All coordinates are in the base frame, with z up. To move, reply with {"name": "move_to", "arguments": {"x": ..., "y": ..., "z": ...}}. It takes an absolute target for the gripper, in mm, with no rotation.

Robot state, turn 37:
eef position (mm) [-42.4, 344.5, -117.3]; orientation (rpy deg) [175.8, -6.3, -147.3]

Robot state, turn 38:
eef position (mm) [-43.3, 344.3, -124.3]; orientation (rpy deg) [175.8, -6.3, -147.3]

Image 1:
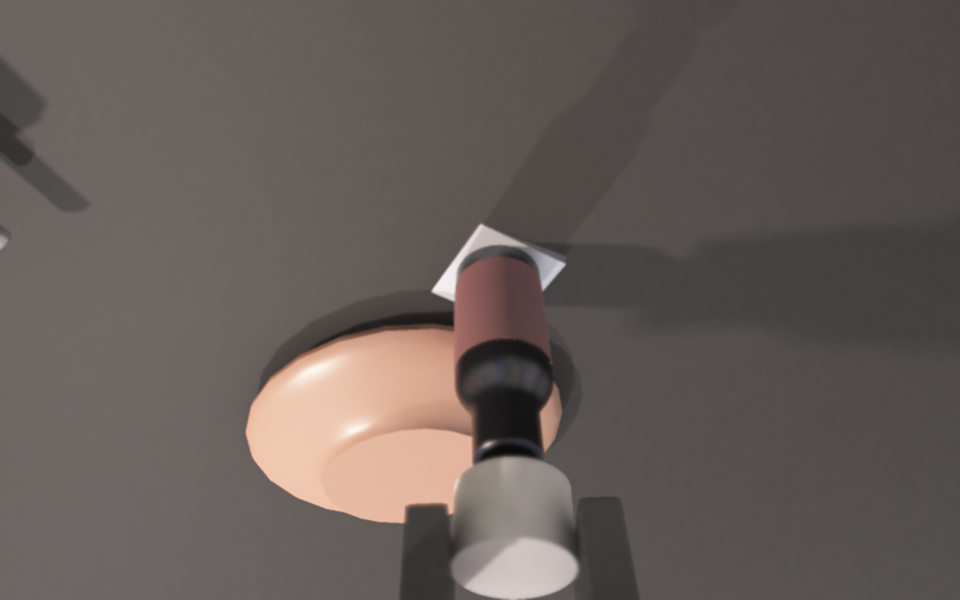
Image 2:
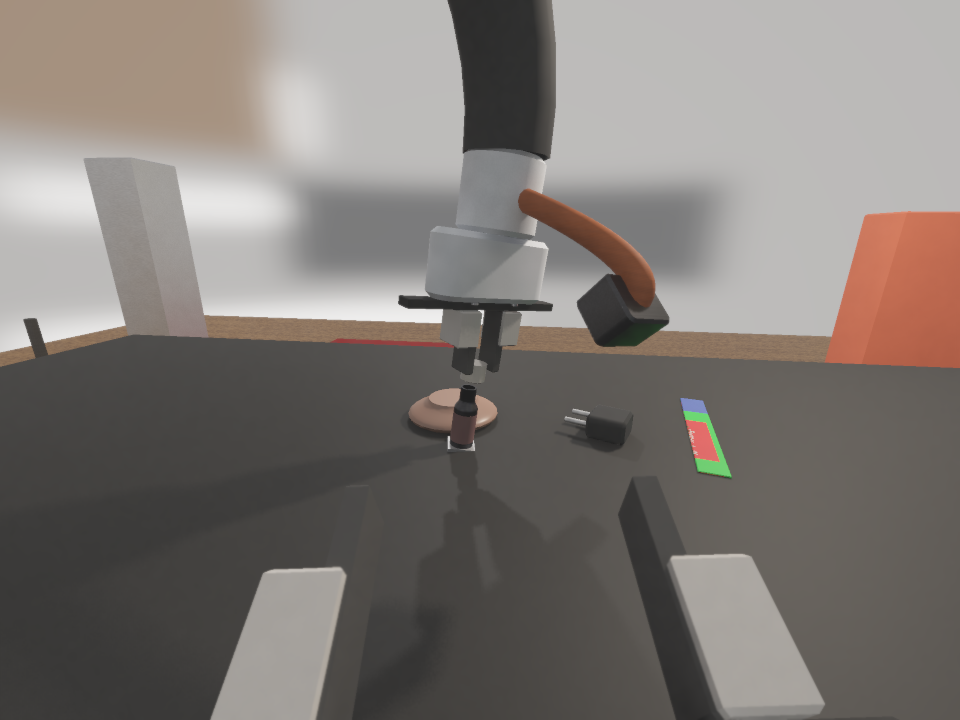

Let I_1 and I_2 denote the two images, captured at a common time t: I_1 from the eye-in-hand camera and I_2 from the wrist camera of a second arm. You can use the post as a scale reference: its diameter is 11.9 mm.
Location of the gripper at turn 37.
[-42.4, 344.5, -117.3]

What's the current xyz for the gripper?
[-43.3, 344.3, -124.3]

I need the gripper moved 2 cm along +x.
{"name": "move_to", "arguments": {"x": -23.3, "y": 344.3, "z": -124.3}}
